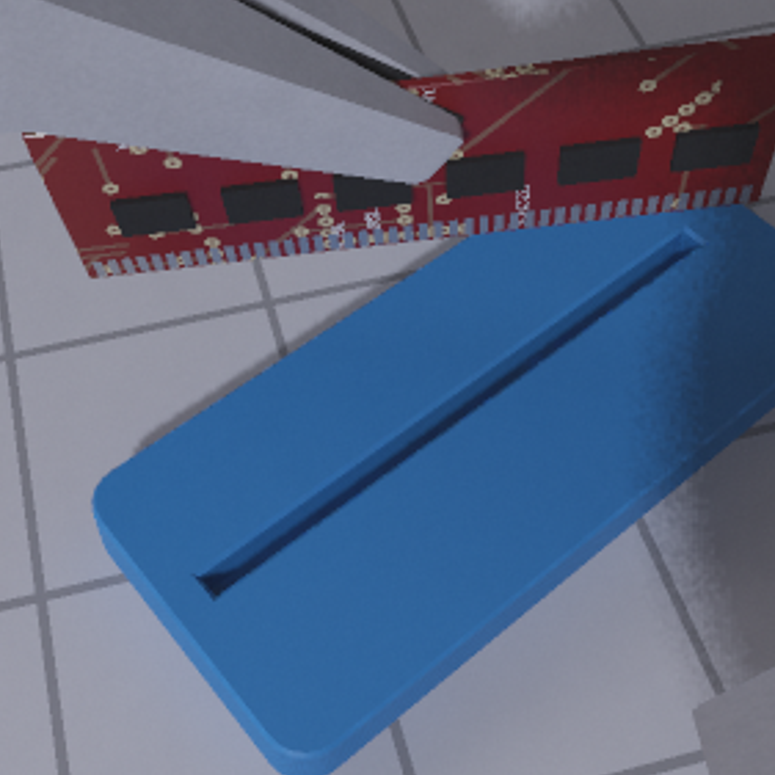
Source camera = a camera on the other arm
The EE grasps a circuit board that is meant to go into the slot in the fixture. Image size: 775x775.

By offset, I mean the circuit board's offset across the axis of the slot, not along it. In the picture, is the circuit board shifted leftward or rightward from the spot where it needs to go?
It's shifted leftward.
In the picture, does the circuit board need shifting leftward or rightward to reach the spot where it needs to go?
It needs shifting rightward.
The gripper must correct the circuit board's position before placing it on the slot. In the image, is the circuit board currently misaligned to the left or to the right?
To the left
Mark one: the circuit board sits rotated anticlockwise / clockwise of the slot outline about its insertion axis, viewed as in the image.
clockwise
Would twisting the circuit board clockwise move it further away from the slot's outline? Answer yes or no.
Yes
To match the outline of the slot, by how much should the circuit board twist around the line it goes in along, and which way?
Anticlockwise, 36°.
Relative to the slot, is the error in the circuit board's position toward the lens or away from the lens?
Away from the lens
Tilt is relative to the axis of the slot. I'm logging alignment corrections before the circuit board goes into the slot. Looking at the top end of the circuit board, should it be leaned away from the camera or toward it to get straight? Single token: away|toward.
away
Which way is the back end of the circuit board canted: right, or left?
It's canted left.
